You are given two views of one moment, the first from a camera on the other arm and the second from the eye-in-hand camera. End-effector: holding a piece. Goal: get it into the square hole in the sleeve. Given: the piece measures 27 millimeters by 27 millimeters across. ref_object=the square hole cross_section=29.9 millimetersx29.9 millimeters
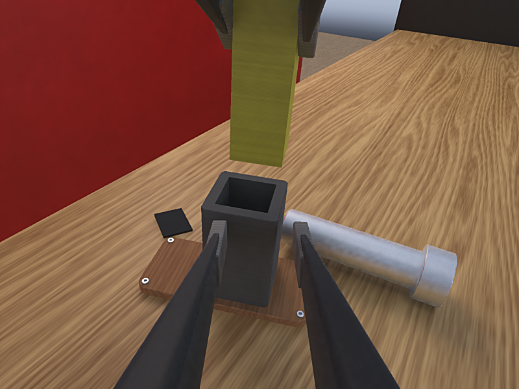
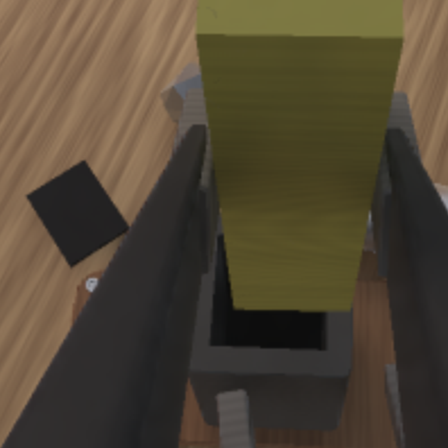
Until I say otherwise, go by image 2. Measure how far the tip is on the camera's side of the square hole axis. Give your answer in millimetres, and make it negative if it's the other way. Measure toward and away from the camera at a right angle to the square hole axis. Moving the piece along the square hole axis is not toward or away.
0.2

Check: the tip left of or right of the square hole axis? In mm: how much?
right, 5.8 mm

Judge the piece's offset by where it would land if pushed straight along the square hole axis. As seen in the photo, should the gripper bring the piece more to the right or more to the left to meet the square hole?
It should bring it more to the left.

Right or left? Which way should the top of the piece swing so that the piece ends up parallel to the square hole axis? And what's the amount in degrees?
0 deg

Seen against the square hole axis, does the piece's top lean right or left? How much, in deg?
0 deg
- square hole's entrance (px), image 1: [247, 193]
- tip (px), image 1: [260, 151]
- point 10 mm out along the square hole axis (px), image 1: [247, 179]
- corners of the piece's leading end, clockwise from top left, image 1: [241, 137], [287, 144], [281, 167], [229, 159]
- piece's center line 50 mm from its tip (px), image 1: [267, 54]
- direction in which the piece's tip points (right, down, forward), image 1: [-0.06, 0.82, 0.57]
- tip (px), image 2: [293, 254]
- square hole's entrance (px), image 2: [270, 290]
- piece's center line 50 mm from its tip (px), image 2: [295, 167]
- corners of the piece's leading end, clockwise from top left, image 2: [239, 199], [348, 202], [350, 311], [234, 309]
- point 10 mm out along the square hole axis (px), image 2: [269, 278]
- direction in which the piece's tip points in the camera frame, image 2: [0.00, 0.53, 0.85]
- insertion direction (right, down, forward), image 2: [0.01, 0.53, 0.85]
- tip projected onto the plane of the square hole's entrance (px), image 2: [292, 290]
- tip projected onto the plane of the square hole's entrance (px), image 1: [256, 195]
